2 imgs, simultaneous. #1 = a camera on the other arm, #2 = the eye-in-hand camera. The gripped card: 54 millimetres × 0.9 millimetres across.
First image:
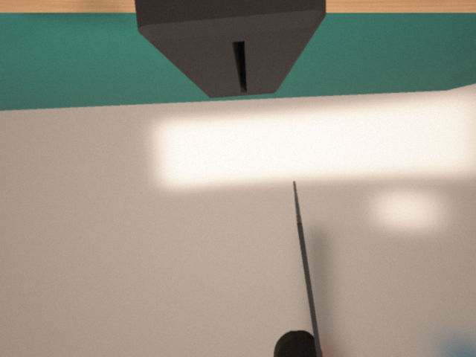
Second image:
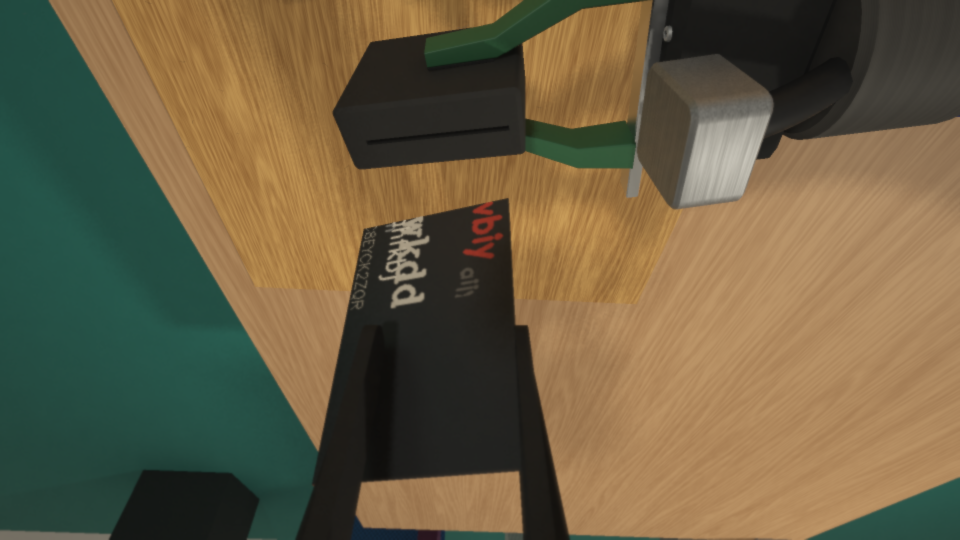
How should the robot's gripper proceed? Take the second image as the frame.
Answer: Swing the gripped card's back end 5 degrees left and 4 degrees toward the camera, pivoting on its leading end. Turn it 8 degrees clockwise, as seen from its back end. Move the gripped card 5 mm left and 11 mm toward the camera. Then guide it straight in.
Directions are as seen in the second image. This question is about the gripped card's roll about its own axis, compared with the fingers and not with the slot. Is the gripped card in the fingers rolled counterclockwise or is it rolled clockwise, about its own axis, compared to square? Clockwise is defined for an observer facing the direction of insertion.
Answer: counterclockwise
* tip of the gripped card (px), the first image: (295, 194)
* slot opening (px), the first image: (242, 76)
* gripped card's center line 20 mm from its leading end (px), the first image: (306, 267)
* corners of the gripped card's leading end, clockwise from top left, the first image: (292, 181), (295, 181), (301, 220), (296, 221)
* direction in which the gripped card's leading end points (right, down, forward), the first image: [-0.17, -0.98, -0.10]
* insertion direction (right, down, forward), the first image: [-0.07, -0.99, -0.15]
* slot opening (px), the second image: (436, 135)
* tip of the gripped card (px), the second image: (433, 214)
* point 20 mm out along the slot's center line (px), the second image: (428, 167)
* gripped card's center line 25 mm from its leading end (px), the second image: (428, 271)
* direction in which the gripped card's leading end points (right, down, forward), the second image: [0.00, -0.80, 0.60]
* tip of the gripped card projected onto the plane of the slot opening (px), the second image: (443, 162)
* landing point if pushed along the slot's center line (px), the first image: (291, 72)
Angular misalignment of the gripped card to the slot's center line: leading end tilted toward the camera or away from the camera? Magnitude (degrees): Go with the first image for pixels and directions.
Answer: 2 degrees away
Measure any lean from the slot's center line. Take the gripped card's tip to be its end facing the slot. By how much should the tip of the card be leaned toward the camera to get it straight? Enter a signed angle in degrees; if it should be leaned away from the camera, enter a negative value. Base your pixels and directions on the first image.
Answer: 2°
